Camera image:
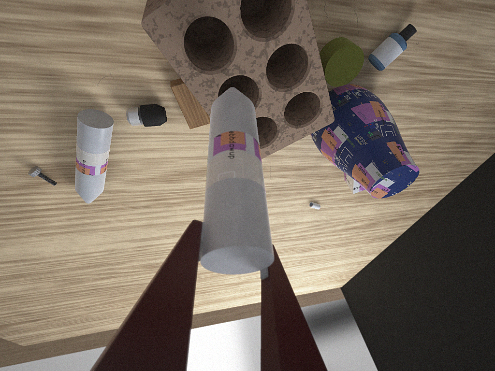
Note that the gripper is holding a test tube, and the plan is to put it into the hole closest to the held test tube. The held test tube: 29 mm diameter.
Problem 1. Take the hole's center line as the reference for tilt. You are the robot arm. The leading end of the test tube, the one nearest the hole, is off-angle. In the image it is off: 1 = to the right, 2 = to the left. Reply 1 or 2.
1
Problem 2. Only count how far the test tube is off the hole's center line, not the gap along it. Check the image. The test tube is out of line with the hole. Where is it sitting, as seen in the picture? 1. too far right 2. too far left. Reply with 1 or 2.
2
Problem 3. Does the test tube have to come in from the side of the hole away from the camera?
No
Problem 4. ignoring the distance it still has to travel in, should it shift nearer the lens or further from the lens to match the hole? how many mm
further from the lens, 11.1 mm
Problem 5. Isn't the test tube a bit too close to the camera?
Yes
